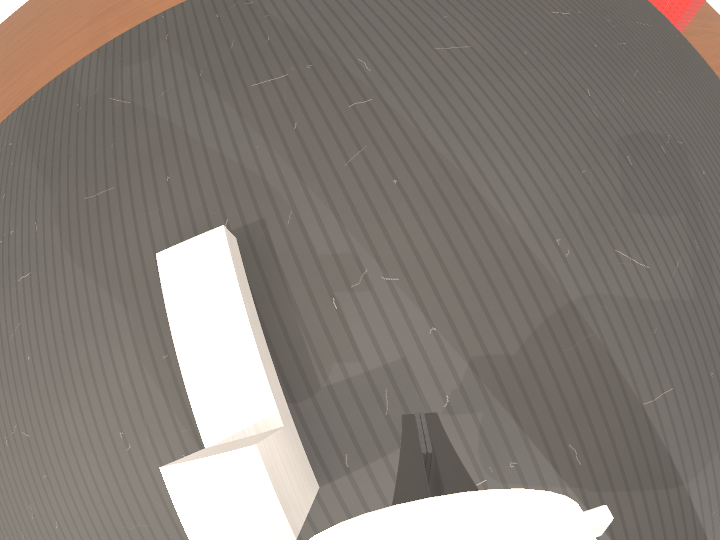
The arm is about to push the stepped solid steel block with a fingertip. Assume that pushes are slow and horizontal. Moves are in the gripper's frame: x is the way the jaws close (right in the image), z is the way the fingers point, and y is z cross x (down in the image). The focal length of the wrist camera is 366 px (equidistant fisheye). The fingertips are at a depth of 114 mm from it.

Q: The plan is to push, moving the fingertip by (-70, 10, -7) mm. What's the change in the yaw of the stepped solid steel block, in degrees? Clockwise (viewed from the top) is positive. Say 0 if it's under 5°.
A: 32
